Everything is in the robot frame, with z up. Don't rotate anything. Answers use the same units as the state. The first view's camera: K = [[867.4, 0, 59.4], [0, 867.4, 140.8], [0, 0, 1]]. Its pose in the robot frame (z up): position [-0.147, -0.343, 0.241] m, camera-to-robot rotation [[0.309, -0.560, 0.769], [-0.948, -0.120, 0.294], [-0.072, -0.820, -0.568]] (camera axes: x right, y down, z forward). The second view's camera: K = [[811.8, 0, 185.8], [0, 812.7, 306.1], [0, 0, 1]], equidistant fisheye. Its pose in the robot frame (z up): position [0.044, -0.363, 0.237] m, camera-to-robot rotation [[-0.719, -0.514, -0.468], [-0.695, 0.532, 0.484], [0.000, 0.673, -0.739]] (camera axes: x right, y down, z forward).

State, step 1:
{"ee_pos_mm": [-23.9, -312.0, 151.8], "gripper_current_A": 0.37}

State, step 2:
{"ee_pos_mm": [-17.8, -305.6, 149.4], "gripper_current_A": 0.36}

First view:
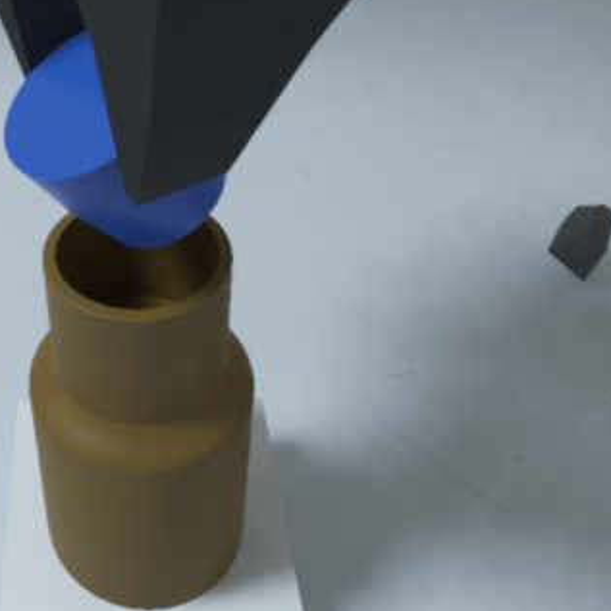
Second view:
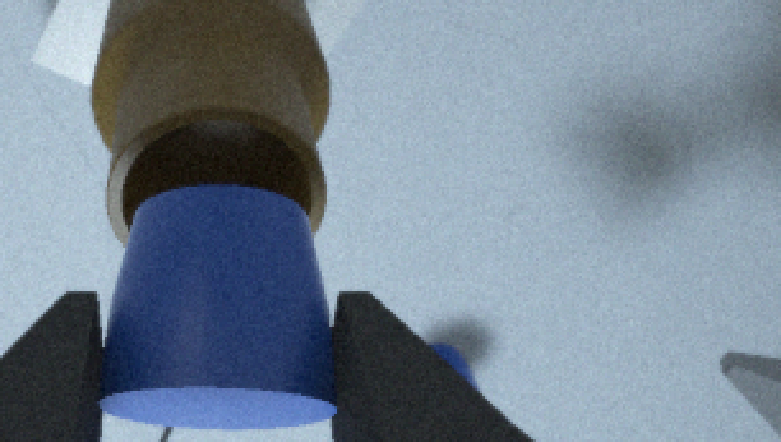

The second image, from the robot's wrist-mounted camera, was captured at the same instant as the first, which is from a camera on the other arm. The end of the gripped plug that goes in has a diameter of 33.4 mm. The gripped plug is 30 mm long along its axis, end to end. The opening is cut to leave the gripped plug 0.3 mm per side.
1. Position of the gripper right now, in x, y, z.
[-17.8, -305.6, 149.4]

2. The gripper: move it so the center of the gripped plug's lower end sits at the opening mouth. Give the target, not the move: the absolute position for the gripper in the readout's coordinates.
[-22.0, -301.0, 135.4]

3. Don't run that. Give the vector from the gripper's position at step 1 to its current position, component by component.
[6.1, 6.4, -2.4]

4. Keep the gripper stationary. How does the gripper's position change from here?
[0.0, 0.0, 0.0]
